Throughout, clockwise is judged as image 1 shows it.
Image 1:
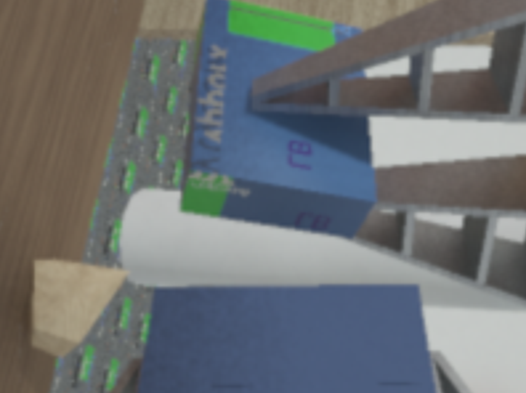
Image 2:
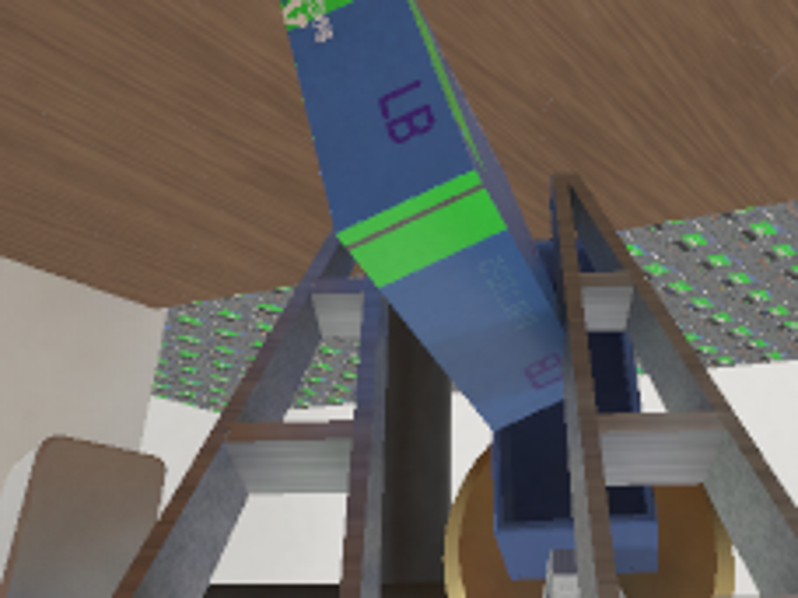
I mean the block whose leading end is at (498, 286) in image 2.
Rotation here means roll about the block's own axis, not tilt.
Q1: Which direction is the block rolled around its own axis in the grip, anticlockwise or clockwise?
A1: Clockwise
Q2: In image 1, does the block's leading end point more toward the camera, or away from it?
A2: Toward
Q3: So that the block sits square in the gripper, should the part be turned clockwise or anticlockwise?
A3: Anticlockwise
